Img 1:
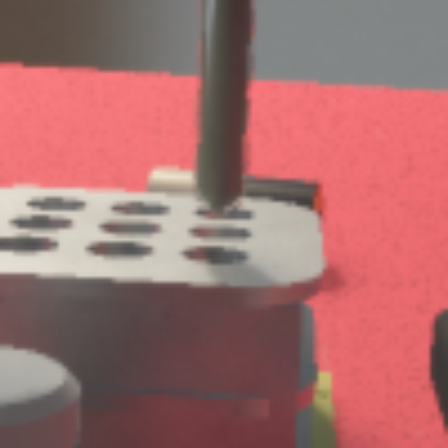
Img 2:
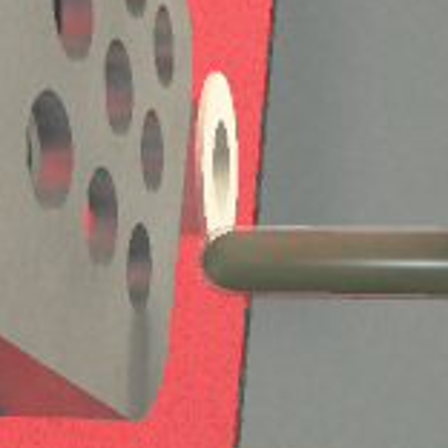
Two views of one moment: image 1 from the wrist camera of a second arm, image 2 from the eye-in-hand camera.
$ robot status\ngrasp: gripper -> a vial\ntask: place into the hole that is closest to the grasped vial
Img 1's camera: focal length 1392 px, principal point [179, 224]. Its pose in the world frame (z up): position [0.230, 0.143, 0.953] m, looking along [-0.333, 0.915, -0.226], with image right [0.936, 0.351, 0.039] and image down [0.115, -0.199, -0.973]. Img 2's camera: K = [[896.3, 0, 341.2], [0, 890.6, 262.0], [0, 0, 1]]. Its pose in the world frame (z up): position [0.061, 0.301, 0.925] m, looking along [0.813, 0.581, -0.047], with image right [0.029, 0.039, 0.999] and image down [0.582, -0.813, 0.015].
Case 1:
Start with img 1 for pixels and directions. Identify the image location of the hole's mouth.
[215, 255]
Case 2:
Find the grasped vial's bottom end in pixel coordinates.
[218, 211]
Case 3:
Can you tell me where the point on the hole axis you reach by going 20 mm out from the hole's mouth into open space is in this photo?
[220, 142]
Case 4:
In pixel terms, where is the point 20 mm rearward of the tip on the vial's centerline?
[223, 98]
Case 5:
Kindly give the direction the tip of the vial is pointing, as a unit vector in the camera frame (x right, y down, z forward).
[-0.04, 0.97, 0.22]
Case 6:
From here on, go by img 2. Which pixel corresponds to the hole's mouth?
[139, 268]
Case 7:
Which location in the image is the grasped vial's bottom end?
[197, 260]
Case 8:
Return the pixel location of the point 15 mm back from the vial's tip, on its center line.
[311, 262]
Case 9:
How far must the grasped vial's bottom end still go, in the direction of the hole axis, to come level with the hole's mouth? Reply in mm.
7.5 mm
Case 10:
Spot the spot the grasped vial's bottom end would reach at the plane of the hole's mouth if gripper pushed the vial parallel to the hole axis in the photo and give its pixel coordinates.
[141, 259]
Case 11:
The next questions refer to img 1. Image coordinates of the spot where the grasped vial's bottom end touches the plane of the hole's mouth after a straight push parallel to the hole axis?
[216, 253]
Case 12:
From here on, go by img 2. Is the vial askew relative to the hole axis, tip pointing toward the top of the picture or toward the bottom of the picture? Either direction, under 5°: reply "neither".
neither
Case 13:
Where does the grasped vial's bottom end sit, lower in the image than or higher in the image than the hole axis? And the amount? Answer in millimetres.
1.1 mm higher
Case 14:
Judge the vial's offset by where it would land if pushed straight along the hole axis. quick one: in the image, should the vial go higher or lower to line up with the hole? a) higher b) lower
b
